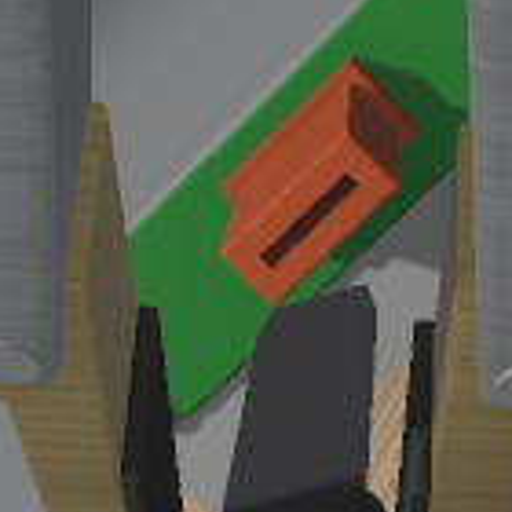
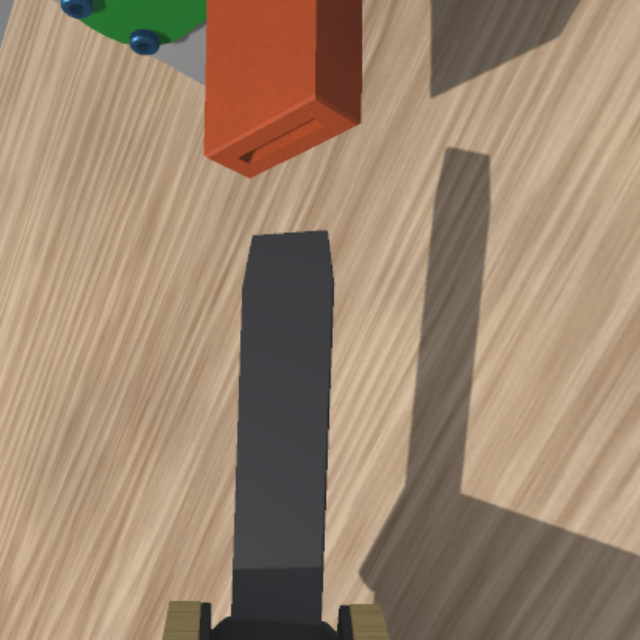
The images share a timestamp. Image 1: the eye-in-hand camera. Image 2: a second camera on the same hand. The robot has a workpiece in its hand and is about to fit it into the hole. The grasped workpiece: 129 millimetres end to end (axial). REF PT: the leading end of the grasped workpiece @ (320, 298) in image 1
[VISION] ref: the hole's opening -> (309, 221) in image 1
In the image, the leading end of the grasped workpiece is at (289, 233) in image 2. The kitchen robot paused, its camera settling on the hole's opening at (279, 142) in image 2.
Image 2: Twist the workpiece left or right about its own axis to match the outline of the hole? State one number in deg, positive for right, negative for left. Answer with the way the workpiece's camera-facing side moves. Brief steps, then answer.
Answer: Across its tip, its midline runs from (253, 235) to (327, 230)
Matched to the hole, that would run from (262, 241) to (318, 225)
So it's rolled about 27° right
Answer: -27
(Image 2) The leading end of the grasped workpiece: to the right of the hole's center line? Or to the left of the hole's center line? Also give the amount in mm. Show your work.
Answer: Tip at (289, 233), hole at (279, 142)
Gap along the axis ≈ 10.7 mm
Pushed straight in, it lands at (290, 166)
Its miss has a component of 11.4 px right
Scale that way ≈ 6.6 px/mm
Offset = 11.4 / 6.6 = 1.7 mm
Answer: right, 1.7 mm
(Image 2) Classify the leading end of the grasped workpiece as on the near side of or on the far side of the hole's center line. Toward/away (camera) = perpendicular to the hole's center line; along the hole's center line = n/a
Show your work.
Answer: Image 2: tip at (289, 233), hole at (279, 142)
Image 1: tip at (320, 298), hole at (309, 221)
Let g be the gap along the axis, d the offset away from image 2's camera, and s the offset to the right in image 2
s ≈ 1.7 mm
In image 2 it looks 12.8 mm out along the axis: 0.88 g + 0.48 d = 12.8
In image 1 it looks 9.0 mm out along the axis: 0.23 g + 0.96 d - 0.15 s = 9.0
Solving: g = 10.7 mm, d = 7.1 mm
Answer: far side
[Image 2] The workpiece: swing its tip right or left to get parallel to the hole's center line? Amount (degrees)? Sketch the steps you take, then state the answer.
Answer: Tip at (289, 233)
50 mm back along its center line: (278, 555)
If it were straight, that would be at (285, 555)
The difference has a component of 7.1 px left
At about 6.5 px/mm, that's 7.1 / 6.5 = 1.1 mm
Its tail end leans asin(1.1 / 50) = 1° that way, so its tip points right
Answer: left, 1°
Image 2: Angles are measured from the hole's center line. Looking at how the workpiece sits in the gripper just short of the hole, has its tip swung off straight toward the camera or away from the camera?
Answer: Its tip has swung 6° toward the camera.
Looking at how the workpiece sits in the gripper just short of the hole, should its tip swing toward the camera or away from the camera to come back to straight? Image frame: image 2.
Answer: Its tip should swing 6° away from the camera.
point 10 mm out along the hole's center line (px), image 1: (306, 240)
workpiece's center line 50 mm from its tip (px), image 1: (295, 488)
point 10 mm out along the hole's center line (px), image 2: (278, 208)
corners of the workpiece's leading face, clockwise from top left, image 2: (252, 235), (326, 229), (327, 231), (253, 236)
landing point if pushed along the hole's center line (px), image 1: (323, 275)
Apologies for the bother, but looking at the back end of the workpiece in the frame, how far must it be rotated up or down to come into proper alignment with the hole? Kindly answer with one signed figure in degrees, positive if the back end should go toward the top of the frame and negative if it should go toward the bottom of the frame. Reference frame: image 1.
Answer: +6°
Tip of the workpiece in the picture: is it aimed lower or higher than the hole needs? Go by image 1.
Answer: higher
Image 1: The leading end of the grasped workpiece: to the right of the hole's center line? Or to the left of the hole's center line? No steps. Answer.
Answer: right
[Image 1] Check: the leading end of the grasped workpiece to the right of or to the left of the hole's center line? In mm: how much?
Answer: right, 1.7 mm
